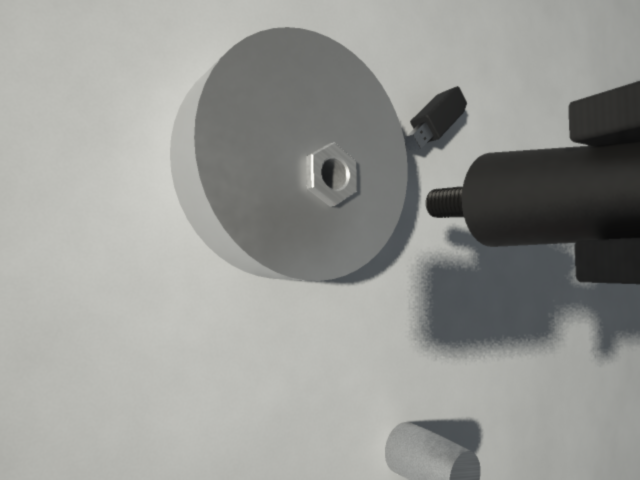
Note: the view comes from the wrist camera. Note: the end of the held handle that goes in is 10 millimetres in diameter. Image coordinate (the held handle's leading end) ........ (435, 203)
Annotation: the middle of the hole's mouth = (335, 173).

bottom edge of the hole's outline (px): (338, 188)
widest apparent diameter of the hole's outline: 32 px
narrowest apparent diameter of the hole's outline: 25 px
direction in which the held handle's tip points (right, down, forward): [-0.54, -0.02, 0.84]
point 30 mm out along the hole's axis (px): (394, 157)
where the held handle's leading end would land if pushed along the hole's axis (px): (384, 210)
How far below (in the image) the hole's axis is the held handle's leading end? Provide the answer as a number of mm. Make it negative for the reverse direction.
+17
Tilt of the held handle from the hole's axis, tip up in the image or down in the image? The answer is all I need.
up
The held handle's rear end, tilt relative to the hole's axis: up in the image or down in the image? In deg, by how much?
3 degrees down
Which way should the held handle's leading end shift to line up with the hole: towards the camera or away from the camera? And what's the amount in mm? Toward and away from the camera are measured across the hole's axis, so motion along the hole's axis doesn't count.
20 mm towards
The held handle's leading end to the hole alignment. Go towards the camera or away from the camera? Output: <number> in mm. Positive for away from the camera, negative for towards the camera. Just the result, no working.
-20
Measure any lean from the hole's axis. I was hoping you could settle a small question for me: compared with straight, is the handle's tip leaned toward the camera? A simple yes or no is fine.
No
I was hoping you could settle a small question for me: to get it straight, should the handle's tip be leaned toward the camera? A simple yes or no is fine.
Yes
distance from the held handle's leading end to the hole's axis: 26 mm
